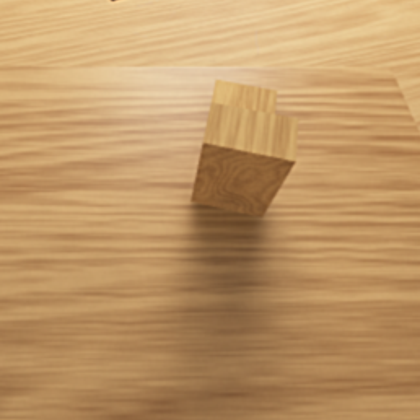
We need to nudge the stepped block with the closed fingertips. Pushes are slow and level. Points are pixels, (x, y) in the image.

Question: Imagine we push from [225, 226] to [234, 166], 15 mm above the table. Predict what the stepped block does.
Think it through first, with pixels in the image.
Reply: In the image, it goes mostly up.
The center of mass is at [239, 153]. Projected to the push's height, it's at [235, 164].
The push's line passes through the center of mass.
Pushing up, through the center of mass, slides it with almost no turn.
Answer: It slides along with almost no turn.
